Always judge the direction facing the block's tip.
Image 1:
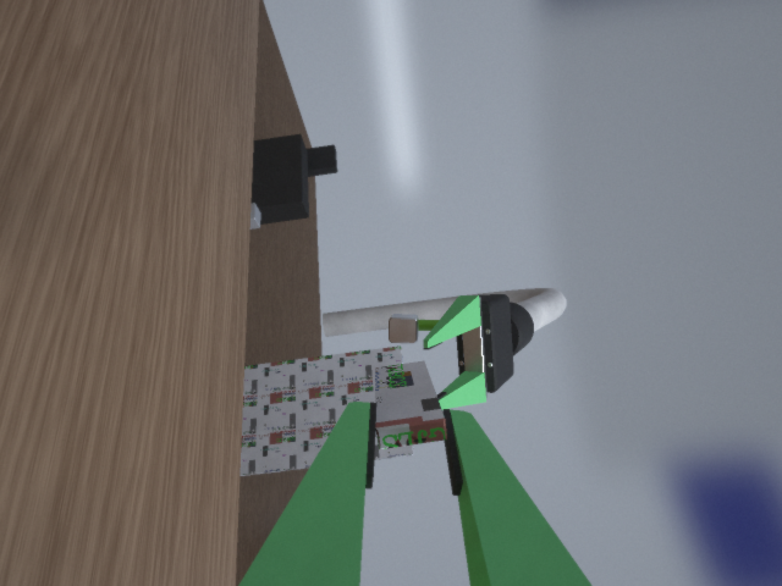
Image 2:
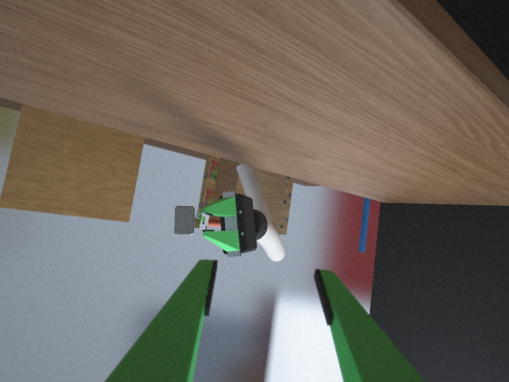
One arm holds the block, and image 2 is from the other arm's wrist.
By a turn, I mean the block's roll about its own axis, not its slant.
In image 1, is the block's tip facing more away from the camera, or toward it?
Away

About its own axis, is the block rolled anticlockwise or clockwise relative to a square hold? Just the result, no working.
Clockwise
